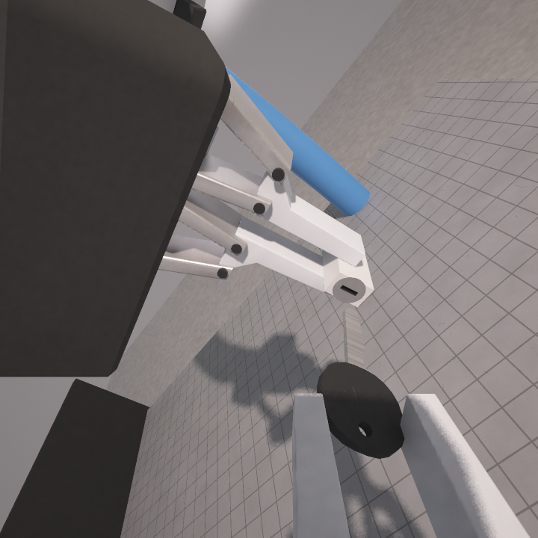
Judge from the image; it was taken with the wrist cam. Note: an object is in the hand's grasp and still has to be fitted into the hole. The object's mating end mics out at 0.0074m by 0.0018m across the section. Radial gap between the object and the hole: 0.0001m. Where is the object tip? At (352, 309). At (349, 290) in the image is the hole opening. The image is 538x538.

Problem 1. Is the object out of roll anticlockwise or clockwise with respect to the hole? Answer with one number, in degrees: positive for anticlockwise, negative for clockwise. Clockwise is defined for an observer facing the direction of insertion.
4
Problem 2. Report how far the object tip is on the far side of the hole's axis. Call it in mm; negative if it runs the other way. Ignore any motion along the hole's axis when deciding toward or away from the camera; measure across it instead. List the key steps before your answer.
Tip at (352, 309), hole at (349, 290)
Gap along the axis ≈ 11.9 mm
Pushed straight in, it lands at (349, 290)
Its miss has a component of 0.1 px nearer to the camera
Scale that way ≈ 1.92 px/mm
Offset = 0.1 / 1.92 = 0.1 mm
Final answer: -0.1
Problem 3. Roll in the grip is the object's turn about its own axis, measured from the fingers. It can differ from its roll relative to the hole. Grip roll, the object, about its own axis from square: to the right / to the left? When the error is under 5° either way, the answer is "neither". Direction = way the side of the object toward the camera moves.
Right
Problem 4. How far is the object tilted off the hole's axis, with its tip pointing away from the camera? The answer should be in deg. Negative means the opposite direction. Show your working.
If it were straight, the object would be seen about 42° from end-on
It's seen about 39° from end-on
Its back end leans 42 - 39 = 3° nearer to the camera, so its tip points further from the camera
Final answer: 3
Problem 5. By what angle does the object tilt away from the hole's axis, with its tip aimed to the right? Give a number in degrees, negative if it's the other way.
2
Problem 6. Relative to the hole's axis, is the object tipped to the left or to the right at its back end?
Left
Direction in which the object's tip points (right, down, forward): [0.15, -0.53, 0.84]
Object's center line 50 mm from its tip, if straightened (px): (372, 438)
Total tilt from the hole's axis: 4°
